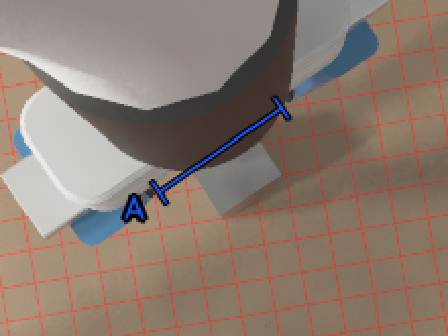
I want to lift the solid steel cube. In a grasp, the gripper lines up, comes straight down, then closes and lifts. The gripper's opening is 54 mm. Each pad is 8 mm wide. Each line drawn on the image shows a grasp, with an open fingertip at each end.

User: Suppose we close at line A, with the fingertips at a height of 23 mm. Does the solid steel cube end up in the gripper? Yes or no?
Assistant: Yes
